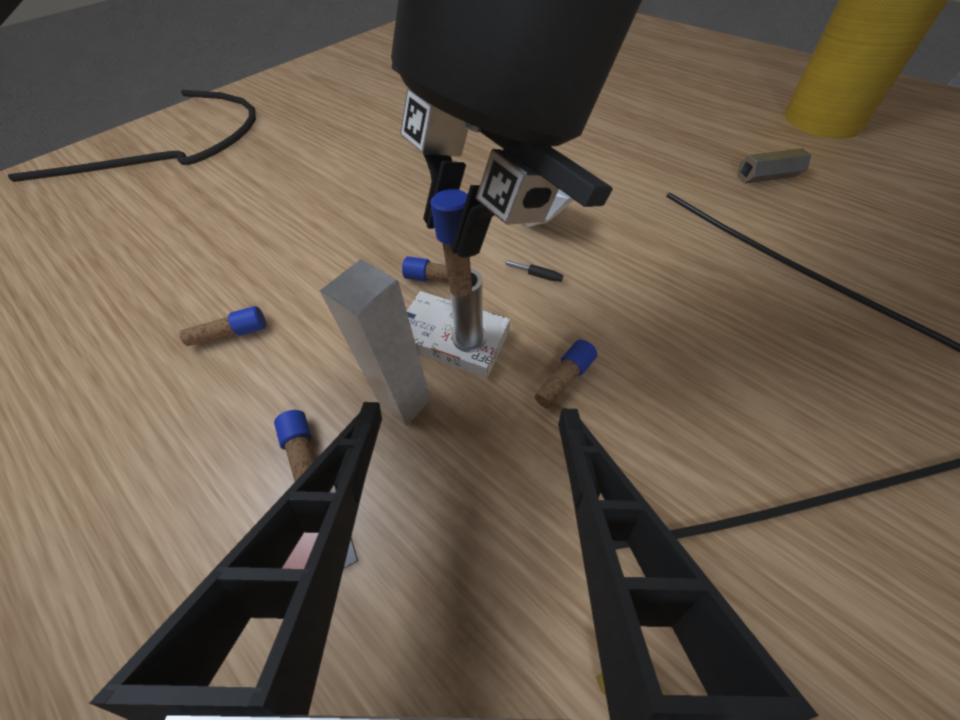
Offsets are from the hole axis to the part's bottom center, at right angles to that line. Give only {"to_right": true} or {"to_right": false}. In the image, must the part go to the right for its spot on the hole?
{"to_right": true}
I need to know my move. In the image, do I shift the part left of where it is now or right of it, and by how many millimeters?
Right of it, 2.6 mm
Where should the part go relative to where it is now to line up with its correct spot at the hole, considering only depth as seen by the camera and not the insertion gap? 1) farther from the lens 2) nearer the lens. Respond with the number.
1
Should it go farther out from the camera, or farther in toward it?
Farther out from the camera, 6.9 mm.
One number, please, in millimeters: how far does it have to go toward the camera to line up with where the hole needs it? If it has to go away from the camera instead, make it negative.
-6.9 mm
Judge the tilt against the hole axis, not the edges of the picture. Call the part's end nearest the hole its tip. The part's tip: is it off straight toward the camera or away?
Toward, by 6°.
